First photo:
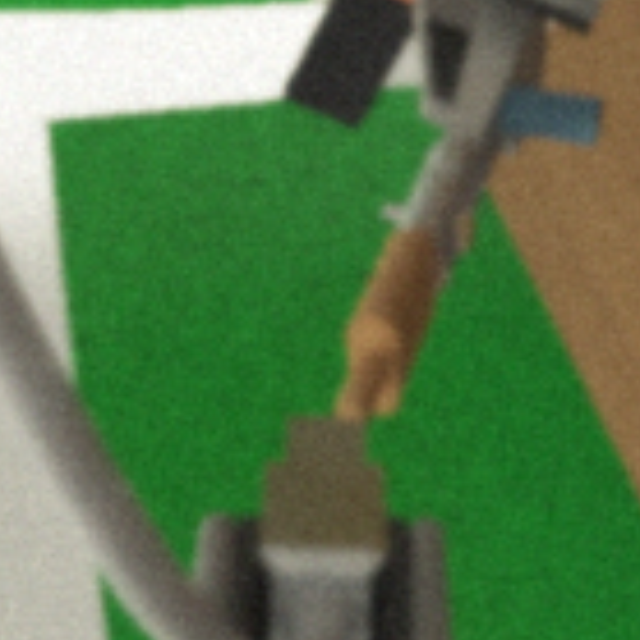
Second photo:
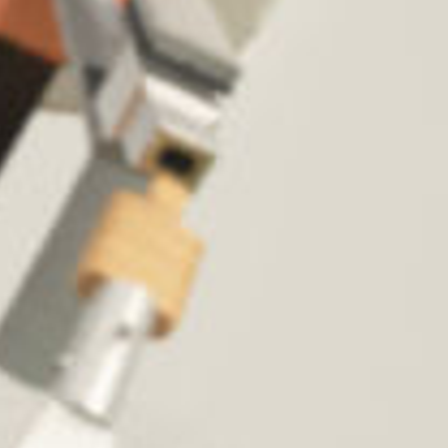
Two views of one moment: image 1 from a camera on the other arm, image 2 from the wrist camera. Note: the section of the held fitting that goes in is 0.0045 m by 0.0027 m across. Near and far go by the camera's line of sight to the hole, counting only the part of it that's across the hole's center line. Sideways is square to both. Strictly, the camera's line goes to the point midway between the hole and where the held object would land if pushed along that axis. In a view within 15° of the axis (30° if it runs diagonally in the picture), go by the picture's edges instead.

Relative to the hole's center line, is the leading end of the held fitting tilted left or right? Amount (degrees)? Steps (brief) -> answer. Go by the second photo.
Leading end at (169, 190)
30 mm back along its center line: (105, 350)
If it were straight, that would be at (212, 321)
The difference has a component of 111.5 px left
At about 10.08 px/mm, that's 111.5 / 10.08 = 11.1 mm
Its rear end leans asin(11.1 / 30) = 22° that way, so its leading end points right
Final answer: 22° right
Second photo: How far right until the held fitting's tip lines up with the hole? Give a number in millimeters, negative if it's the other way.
1.9
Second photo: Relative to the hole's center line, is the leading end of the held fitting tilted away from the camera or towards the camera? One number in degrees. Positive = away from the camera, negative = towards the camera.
-1
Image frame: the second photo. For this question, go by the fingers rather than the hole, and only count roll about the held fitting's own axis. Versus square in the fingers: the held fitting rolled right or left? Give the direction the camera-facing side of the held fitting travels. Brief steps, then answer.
Across its leading end, its midline runs from (153, 180) to (186, 201)
Square in the fingers, that would run from (150, 186) to (189, 194)
So it's rolled about 25° right
Final answer: Right
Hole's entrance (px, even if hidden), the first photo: (325, 455)
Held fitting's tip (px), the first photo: (349, 422)
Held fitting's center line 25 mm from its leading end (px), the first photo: (421, 255)
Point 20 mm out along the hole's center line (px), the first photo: (329, 347)
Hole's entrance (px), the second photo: (177, 161)
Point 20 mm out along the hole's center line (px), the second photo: (204, 238)
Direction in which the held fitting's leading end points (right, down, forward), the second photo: [0.34, -0.52, 0.78]
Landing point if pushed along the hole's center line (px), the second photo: (164, 173)
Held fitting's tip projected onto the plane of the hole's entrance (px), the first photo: (349, 450)
